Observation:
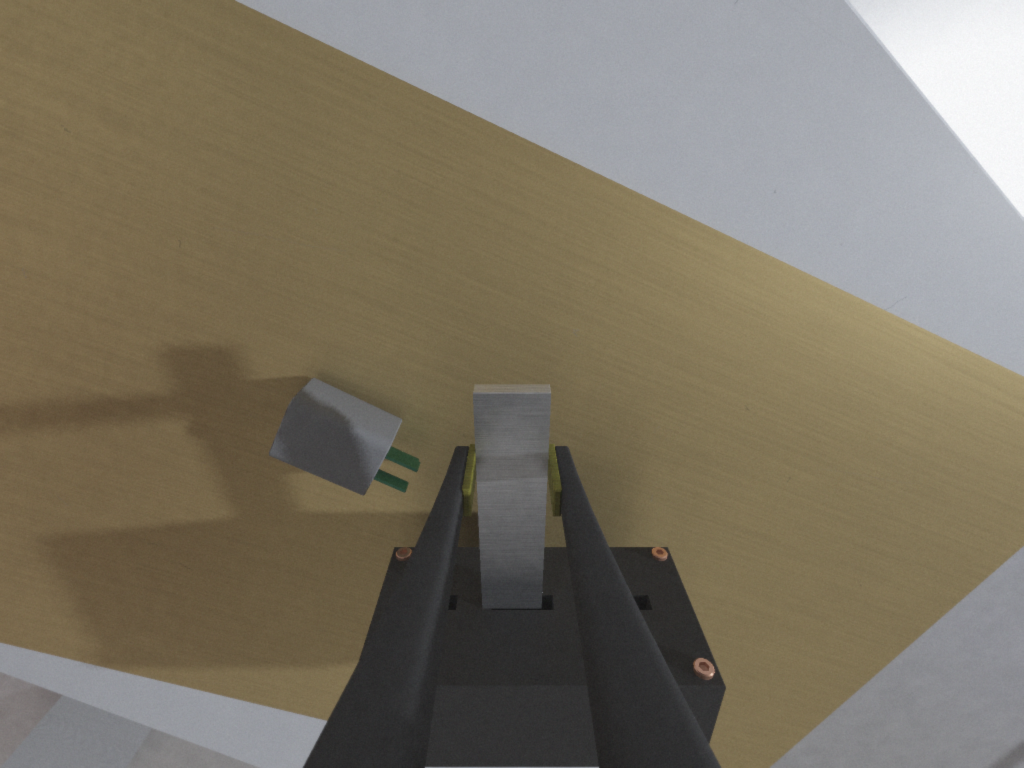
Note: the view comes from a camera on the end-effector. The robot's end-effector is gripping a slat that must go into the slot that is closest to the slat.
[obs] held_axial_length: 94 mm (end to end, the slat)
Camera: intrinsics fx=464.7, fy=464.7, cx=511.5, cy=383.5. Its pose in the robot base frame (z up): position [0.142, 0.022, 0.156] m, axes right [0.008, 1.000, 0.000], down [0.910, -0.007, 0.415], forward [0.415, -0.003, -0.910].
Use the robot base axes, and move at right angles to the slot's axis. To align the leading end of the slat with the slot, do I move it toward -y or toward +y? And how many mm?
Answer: +y, 4.1 mm
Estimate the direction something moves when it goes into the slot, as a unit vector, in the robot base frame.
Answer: [1.00, -0.01, 0.00]
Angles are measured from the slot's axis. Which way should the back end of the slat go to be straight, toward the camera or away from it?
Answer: Away from the camera, by 3°.
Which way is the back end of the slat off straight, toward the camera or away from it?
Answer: Toward the camera, by 3°.
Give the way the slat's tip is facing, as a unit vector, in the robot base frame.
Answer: [1.00, -0.01, -0.06]
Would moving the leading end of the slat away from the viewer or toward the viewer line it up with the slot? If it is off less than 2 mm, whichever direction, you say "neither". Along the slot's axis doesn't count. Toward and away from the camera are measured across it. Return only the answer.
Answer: neither
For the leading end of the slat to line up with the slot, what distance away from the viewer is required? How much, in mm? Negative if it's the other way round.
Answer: 0.3
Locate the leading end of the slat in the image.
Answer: (511, 602)
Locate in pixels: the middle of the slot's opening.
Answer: (522, 602)
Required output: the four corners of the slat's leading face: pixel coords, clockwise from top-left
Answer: (483, 596), (540, 596), (541, 608), (482, 608)
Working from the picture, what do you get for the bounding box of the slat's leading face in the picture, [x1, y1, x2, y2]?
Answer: [482, 596, 541, 608]
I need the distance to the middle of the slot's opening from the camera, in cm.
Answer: 19.9 cm
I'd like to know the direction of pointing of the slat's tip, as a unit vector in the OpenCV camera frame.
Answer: [0.00, 0.88, 0.47]
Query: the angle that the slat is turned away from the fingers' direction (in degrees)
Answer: 84°
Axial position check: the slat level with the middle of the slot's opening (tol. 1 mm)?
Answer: Yes
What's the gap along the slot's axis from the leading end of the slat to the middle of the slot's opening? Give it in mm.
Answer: 0.3 mm
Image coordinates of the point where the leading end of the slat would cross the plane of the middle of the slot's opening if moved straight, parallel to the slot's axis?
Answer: (511, 602)
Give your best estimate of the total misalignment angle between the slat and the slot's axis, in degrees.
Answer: 3°
